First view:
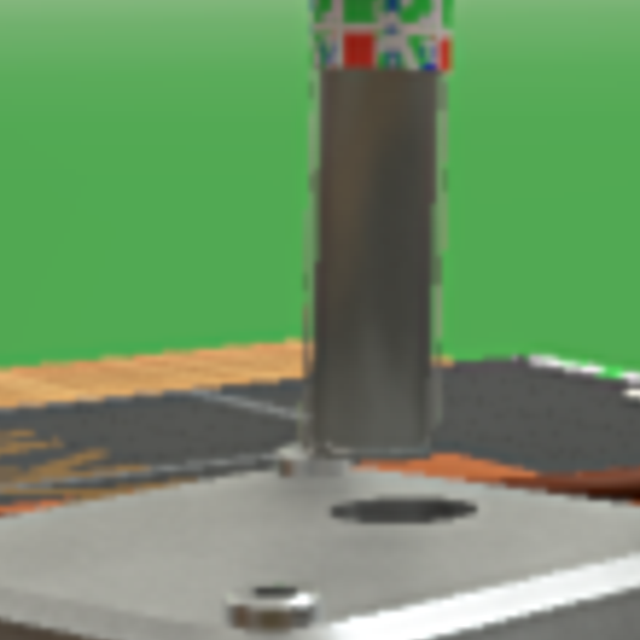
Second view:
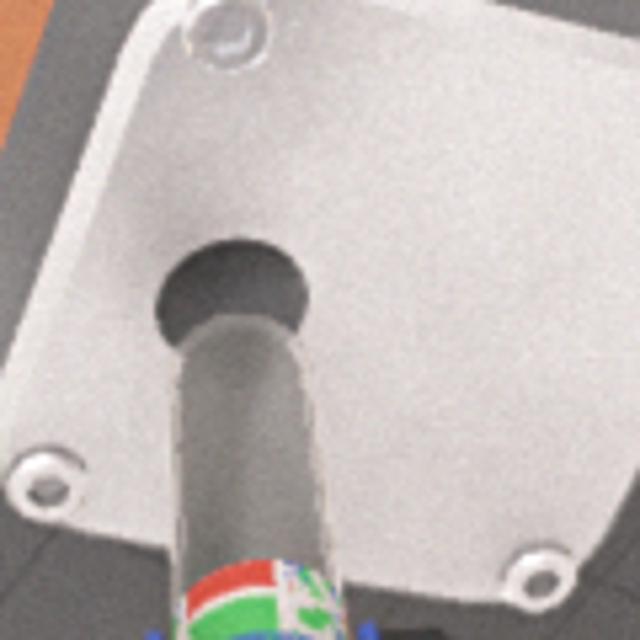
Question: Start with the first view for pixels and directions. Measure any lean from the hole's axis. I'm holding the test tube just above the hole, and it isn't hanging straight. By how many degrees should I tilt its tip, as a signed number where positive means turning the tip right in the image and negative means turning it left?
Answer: 3°
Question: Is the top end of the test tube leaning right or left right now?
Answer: Right
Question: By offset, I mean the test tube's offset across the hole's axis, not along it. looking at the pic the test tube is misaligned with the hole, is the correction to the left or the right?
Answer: to the right
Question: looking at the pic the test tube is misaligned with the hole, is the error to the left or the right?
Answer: to the left
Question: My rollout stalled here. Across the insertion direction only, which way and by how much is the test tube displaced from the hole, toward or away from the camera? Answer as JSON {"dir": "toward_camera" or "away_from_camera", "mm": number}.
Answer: {"dir": "away_from_camera", "mm": 1.3}
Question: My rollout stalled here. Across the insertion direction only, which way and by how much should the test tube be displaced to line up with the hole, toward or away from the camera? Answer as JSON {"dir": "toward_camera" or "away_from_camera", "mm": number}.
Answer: {"dir": "toward_camera", "mm": 1.3}
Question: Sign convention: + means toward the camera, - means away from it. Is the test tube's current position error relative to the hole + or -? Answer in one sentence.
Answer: The error is -.
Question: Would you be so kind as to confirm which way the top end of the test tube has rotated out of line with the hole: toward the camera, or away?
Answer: Away
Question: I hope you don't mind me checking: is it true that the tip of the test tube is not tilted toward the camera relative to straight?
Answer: No
